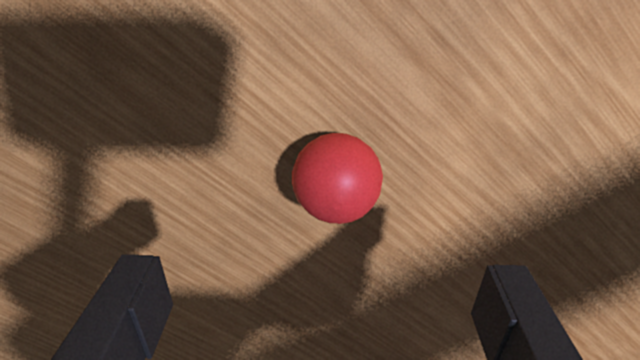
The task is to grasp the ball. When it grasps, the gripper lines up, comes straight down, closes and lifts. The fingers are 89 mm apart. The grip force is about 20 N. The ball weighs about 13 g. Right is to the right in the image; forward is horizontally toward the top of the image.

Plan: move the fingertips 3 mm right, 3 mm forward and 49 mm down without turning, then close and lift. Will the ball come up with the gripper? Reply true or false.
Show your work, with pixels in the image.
Open fingertips: [217, 177] and [449, 183]
Their height above the table: 19 mm
Way in: clear.
The fingers overlap it by 16 mm from their tips.
Width at the pads: 33 mm
Once gripped, the pads press on it about 10° from head-on.
Weight: about 13 g
Center of mass: [337, 178], 0 mm horizontally from the middle of where it's gripped
The pads can hold that.
Answer: true

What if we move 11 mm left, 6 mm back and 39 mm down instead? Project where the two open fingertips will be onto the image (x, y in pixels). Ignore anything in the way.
[177, 210] and [414, 217]

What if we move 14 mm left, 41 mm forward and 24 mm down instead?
[116, 114] and [433, 121]

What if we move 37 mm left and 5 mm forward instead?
[33, 267] and [348, 276]
